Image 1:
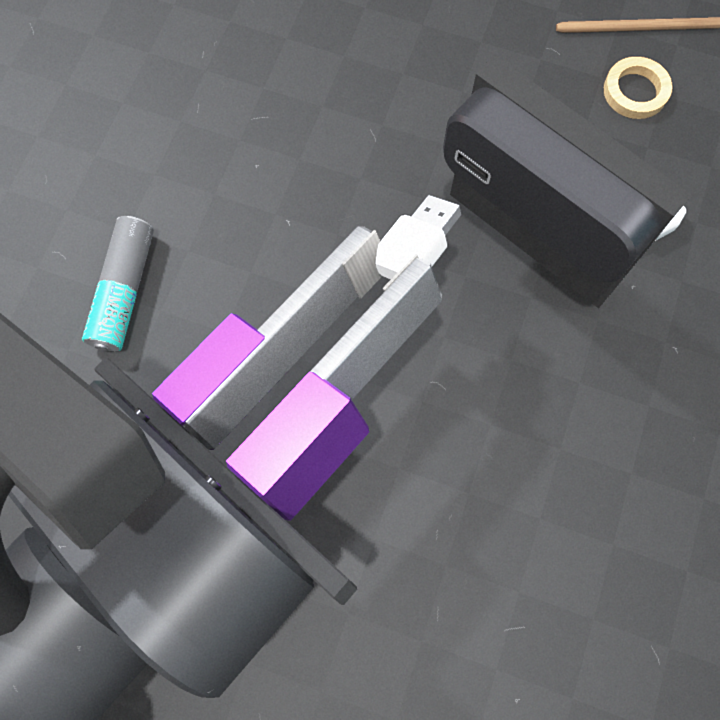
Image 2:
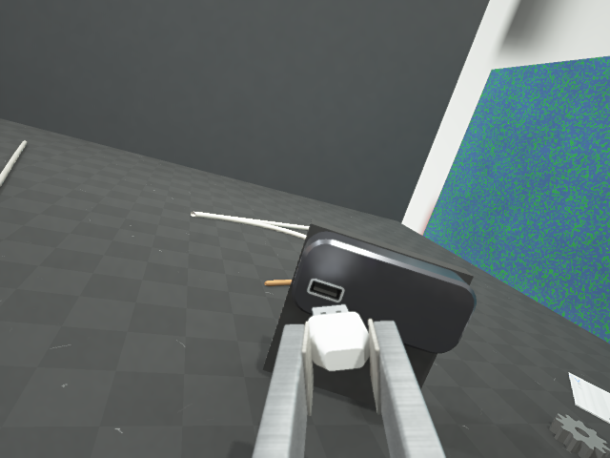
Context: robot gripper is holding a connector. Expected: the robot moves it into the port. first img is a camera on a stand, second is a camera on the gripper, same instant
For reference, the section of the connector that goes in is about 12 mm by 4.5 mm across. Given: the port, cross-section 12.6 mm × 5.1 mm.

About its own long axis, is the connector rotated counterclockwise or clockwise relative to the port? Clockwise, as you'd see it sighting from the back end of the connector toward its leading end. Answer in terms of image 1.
counterclockwise
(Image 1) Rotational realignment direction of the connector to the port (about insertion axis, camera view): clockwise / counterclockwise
clockwise
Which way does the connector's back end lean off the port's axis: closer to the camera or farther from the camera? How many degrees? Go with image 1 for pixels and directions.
closer, 7 degrees
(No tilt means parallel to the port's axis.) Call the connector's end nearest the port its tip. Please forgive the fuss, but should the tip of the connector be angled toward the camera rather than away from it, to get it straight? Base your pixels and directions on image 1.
Yes
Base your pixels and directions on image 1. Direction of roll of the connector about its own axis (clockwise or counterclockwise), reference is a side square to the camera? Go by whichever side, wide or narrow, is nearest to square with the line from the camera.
counterclockwise
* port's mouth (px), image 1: (472, 167)
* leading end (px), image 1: (445, 204)
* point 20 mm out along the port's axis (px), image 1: (433, 208)
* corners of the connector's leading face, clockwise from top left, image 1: (428, 194), (459, 204), (461, 214), (431, 204)
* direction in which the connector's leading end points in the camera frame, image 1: [0.58, -0.75, 0.32]
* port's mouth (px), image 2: (325, 290)
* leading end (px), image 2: (329, 311)
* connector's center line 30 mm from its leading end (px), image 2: (343, 356)
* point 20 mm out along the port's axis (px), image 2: (325, 313)
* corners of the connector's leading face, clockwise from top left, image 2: (312, 307), (345, 304), (346, 316), (313, 319)
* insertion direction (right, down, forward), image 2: [0.07, -0.23, 0.97]
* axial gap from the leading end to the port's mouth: 15.9 mm
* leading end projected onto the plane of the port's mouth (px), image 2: (329, 293)
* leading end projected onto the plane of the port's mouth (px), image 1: (476, 171)
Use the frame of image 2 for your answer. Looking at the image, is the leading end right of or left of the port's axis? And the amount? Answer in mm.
right, 1.3 mm
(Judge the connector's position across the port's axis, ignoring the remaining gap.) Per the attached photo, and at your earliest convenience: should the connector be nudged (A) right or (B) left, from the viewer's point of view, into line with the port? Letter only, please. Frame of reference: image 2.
B
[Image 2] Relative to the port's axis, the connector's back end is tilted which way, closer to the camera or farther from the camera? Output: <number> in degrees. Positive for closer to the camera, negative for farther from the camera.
+3
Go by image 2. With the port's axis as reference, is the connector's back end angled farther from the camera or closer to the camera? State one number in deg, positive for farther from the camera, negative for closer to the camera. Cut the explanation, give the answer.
-3
